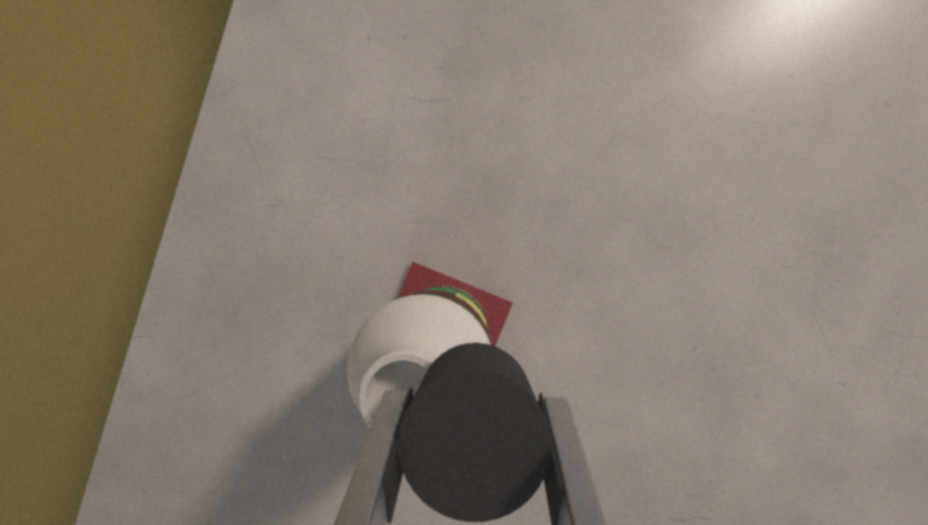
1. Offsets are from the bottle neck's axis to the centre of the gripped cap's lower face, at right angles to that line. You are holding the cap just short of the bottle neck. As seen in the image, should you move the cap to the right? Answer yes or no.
No
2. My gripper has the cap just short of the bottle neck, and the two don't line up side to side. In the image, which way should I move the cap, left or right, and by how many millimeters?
Left, 20.9 mm
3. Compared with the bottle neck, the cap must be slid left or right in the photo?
Left
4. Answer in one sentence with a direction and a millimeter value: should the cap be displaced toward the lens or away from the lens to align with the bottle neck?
It should be displaced 8.2 mm away from the lens.
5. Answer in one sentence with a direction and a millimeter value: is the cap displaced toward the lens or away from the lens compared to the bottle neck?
It is displaced 8.2 mm toward the lens.
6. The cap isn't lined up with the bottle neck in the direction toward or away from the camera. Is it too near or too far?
Too near
